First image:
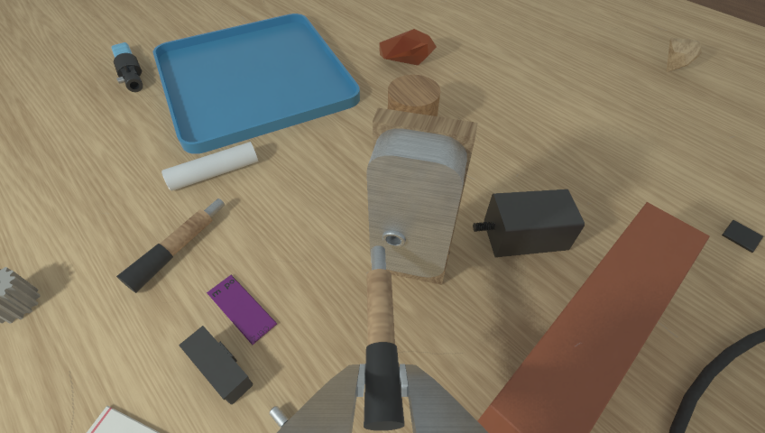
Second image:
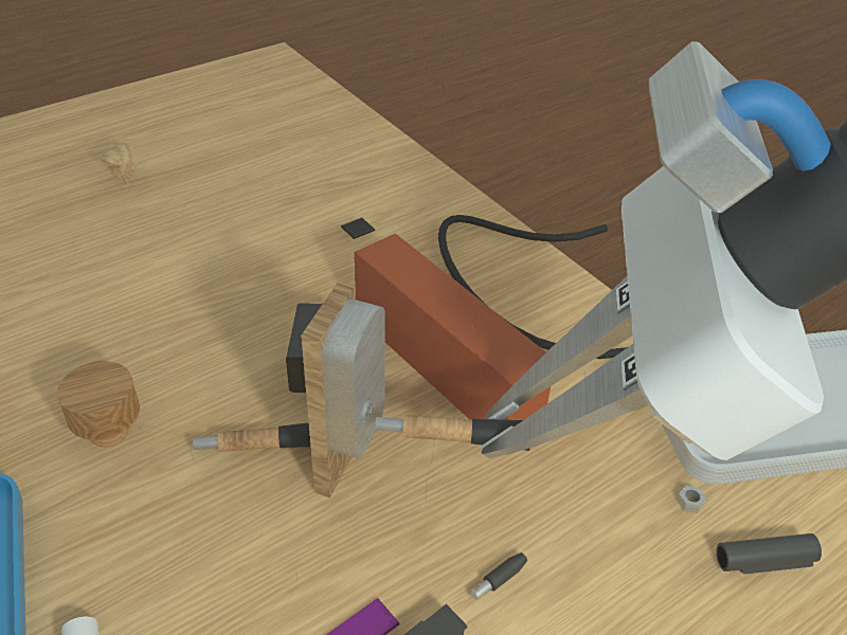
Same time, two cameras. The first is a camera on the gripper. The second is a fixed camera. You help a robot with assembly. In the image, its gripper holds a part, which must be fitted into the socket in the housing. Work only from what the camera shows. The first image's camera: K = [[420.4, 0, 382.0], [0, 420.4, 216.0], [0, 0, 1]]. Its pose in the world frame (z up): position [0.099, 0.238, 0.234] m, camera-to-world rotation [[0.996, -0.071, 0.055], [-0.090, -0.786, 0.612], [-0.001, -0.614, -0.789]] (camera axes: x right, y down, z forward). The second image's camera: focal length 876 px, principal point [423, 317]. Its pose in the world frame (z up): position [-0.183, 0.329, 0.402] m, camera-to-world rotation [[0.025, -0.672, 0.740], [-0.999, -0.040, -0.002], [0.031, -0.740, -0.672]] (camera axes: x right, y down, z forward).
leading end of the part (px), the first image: [378, 249]
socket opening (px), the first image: [393, 240]
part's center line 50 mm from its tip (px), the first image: [381, 351]
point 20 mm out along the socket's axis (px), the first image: [384, 275]
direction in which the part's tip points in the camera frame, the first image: [-0.03, -0.78, 0.62]
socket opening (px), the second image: [368, 411]
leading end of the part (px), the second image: [375, 423]
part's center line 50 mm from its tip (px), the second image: [474, 431]
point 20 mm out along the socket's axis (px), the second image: [405, 422]
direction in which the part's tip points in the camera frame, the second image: [-1.00, -0.07, 0.04]
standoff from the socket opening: 6.4 mm
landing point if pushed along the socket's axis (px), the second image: [364, 420]
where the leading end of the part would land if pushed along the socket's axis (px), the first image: [381, 238]

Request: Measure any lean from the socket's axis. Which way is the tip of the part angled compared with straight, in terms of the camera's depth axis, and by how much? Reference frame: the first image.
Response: Away from the camera, 3°

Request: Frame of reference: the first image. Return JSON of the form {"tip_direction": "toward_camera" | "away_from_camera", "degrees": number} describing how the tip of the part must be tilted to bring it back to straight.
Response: {"tip_direction": "toward_camera", "degrees": 3}

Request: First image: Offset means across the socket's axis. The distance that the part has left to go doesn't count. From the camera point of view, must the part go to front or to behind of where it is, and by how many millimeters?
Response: To front, 1.2 mm

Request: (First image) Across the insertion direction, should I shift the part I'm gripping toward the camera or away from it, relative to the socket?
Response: I should shift it toward the camera.

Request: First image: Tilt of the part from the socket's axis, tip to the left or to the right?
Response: left

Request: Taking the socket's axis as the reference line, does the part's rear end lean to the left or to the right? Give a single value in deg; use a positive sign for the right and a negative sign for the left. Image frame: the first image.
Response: 15

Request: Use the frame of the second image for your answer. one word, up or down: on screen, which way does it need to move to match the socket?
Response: up
